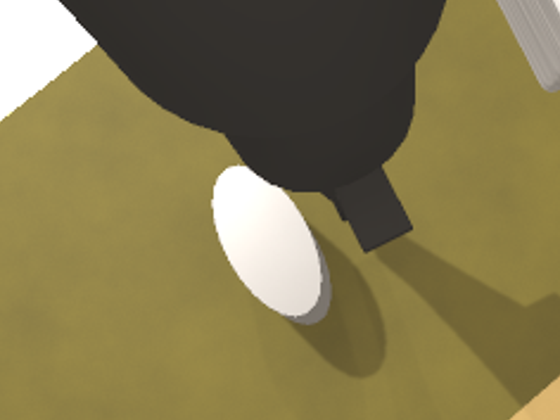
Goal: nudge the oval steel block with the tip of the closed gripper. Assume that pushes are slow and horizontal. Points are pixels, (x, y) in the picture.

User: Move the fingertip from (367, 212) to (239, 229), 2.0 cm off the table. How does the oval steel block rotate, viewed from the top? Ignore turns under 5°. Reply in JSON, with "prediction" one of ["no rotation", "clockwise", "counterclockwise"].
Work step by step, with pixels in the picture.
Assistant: In the picture, it goes mostly left.
The center of mass is at (275, 249).
The push's line passes above the center of mass.
Pushing left, above the center of mass, turns it counterclockwise.
Answer: {"prediction": "counterclockwise"}
